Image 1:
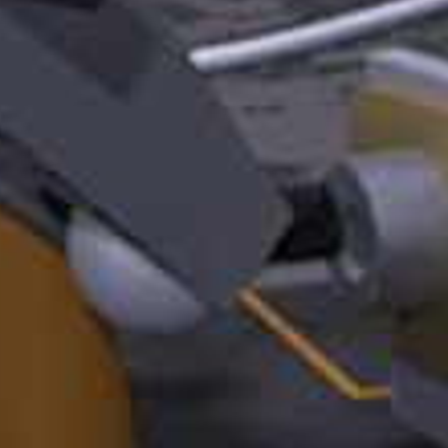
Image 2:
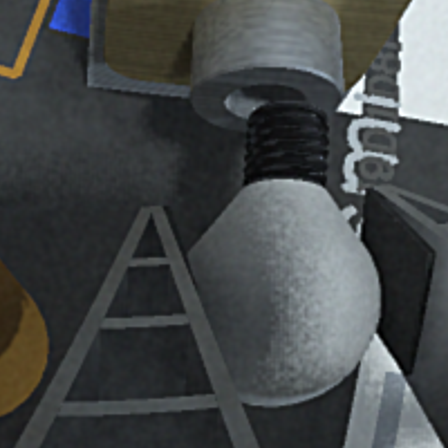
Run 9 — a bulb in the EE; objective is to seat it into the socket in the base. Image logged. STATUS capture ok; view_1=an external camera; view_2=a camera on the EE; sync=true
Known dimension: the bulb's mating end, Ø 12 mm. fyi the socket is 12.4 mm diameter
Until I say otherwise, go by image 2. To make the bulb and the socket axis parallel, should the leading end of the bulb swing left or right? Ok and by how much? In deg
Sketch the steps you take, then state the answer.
Leading end at (288, 117)
30 mm back along its center line: (273, 323)
If it were straight, that would be at (282, 324)
The difference has a component of 8.9 px left
At about 7.91 px/mm, that's 8.9 / 7.91 = 1.1 mm
Its back end leans asin(1.1 / 30) = 2° that way, so its leading end points right
=> 2° left

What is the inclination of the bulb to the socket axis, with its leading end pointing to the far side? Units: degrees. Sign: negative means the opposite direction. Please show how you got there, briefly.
If it were straight, the bulb would be seen about 65° from end-on
It's seen about 63° from end-on
Its back end leans 65 - 63 = 2° to the near side, so its leading end points to the far side
=> 2

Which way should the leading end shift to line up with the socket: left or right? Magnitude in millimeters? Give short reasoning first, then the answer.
Leading end at (288, 117), socket at (266, 102)
Gap along the axis ≈ 4.0 mm
Pushed straight in, it lands at (288, 93)
Its miss has a component of 21.6 px right
Scale that way ≈ 6.73 px/mm
Offset = 21.6 / 6.73 = 3.2 mm
=> 3.2 mm left

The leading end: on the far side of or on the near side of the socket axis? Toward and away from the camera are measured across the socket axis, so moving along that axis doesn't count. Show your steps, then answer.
Image 2: leading end at (288, 117), socket at (266, 102)
Image 1: leading end at (329, 219), socket at (348, 237)
Let g be the gap along the axis, d the offset away from image 2's camera, and s the offset to the right in image 2
s ≈ 3.2 mm
In image 2 it looks 2.2 mm out along the axis: 0.9 g + 0.44 d - 0.01 s = 2.2
In image 1 it looks -3.0 mm across the axis (down is positive): 1.0 d + 0.02 s = -3.0
Solving: g = 4.0 mm, d = -3.1 mm
=> Near side
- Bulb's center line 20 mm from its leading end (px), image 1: (205, 236)
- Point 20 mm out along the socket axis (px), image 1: (228, 257)
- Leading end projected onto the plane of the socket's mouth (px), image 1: (353, 216)
